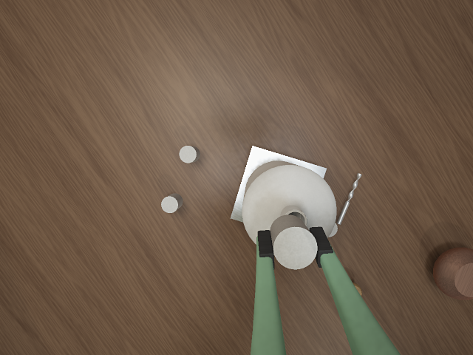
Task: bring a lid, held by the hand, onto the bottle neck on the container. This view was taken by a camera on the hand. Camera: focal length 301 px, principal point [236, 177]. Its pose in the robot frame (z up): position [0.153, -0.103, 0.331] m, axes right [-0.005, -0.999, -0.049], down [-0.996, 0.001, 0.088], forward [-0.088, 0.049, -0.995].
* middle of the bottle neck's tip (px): [295, 221]
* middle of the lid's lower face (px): [288, 232]
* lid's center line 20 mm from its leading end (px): [294, 245]
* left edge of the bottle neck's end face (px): [282, 221]
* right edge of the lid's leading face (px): [306, 232]
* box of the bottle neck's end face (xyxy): [282, 209, 307, 233]
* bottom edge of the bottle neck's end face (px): [294, 233]
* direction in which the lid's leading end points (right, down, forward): [0.05, -0.09, 0.99]
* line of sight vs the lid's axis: 16.9°
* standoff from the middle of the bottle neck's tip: 30.1 mm
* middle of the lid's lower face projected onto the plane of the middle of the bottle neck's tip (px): [281, 218]
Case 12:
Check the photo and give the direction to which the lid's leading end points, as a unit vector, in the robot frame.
[0.00, 0.00, -1.00]
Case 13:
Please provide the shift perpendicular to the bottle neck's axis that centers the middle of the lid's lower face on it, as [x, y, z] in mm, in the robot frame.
[-1.7, -7.6, 0.0]
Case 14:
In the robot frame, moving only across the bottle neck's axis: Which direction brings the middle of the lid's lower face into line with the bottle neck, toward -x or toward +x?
-x
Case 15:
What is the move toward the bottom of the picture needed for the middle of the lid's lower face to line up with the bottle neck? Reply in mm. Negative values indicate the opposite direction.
1.7
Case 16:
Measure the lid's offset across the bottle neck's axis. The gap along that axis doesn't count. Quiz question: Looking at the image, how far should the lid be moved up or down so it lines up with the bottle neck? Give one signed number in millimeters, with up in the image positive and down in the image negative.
-1.7 mm
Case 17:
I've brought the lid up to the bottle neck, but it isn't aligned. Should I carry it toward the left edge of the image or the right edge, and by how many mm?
The right edge, 7.6 mm
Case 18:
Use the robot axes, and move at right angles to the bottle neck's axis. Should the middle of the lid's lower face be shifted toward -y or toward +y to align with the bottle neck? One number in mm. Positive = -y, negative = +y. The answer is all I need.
7.6
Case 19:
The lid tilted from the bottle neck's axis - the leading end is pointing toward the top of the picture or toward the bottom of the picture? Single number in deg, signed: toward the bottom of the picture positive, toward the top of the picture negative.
0.0
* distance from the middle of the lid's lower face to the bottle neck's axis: 7.8 mm
